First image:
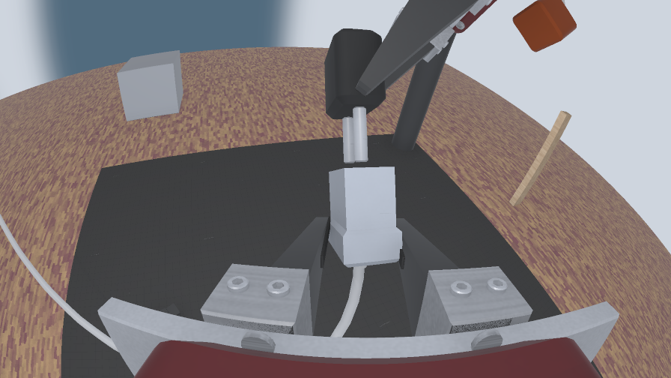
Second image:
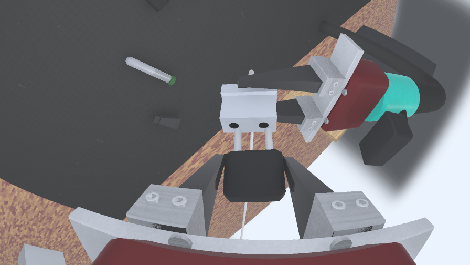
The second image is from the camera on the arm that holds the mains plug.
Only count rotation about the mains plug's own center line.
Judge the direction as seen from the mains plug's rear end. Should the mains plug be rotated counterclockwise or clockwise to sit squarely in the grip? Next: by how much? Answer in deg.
Clockwise, 5°

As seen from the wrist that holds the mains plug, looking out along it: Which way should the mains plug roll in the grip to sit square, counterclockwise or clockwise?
Clockwise

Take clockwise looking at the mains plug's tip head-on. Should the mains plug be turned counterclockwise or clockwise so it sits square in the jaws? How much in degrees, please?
Counterclockwise, 5°
